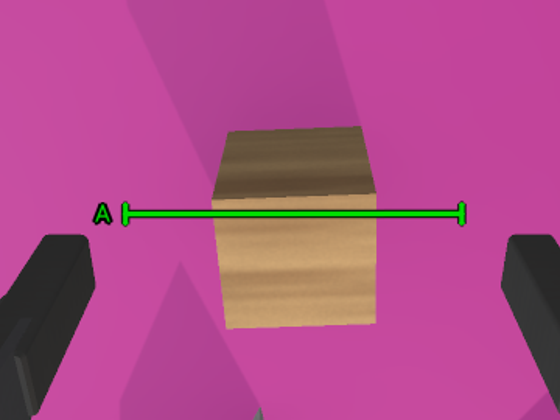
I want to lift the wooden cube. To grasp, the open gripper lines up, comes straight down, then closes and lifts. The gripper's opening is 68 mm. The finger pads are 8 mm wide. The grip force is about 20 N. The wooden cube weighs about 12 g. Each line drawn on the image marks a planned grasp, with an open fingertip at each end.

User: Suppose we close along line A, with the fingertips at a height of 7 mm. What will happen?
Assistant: It's held firmly, and lifts cleanly.
